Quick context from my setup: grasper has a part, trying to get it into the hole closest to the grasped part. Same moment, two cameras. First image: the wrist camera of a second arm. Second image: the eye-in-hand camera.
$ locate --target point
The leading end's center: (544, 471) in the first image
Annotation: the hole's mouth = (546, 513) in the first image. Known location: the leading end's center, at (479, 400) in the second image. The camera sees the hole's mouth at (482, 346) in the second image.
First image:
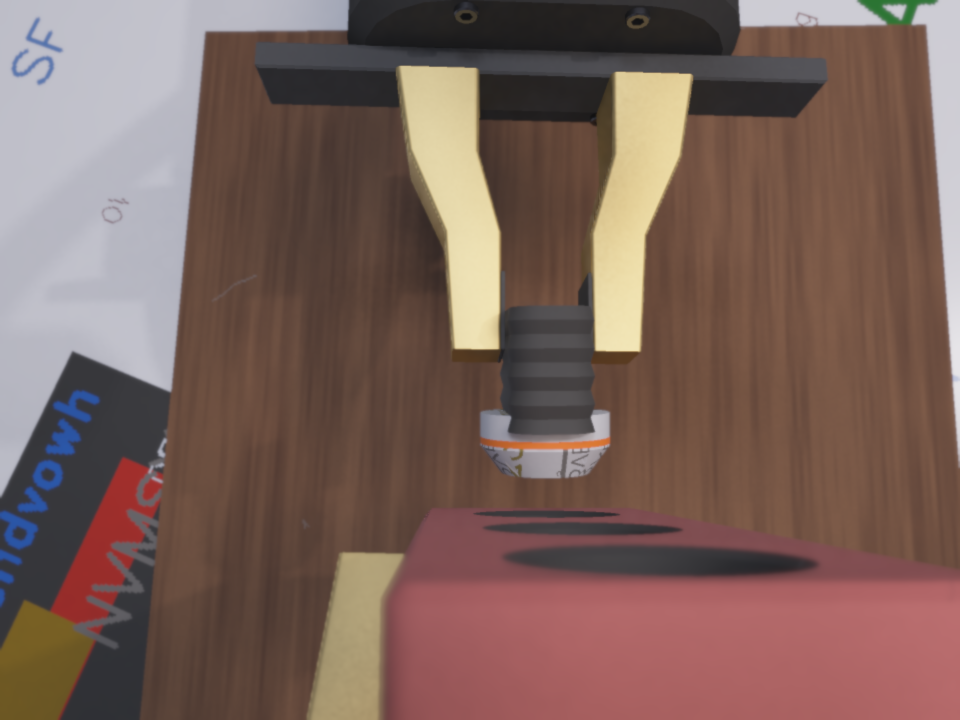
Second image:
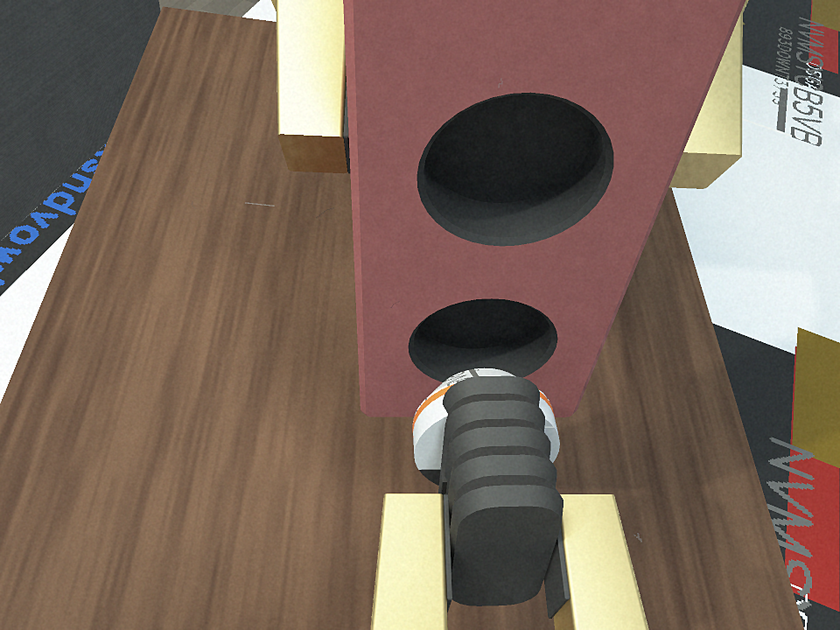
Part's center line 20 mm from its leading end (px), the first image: (544, 374)
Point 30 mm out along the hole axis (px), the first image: (544, 362)
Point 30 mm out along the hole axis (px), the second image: (496, 491)
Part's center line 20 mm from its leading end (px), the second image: (492, 489)
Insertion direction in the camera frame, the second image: [-0.02, -0.78, 0.63]
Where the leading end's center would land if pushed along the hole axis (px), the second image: (476, 365)
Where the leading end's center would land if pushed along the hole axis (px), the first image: (545, 512)

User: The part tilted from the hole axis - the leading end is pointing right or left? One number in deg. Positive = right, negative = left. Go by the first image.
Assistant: 0

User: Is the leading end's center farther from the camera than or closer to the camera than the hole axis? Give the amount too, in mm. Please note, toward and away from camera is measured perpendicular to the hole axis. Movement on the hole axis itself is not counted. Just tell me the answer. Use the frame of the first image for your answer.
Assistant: 6.3 mm farther

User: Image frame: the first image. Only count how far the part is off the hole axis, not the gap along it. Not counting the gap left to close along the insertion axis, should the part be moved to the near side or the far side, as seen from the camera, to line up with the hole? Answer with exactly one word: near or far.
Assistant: near

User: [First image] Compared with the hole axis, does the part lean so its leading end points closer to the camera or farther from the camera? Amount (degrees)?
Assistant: 8° farther

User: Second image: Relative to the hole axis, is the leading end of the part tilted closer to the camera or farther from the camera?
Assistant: Farther

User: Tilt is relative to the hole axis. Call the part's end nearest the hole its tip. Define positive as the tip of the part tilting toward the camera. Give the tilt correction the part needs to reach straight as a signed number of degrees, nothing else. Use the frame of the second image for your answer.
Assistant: 8
